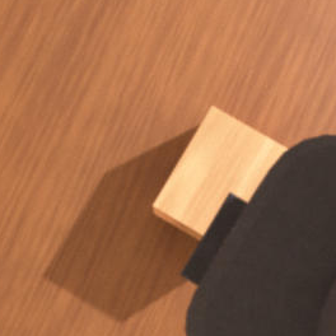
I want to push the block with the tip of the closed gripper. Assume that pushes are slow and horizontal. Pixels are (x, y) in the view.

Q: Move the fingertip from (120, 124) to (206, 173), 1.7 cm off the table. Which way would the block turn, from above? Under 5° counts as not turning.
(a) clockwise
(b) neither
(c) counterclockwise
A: b
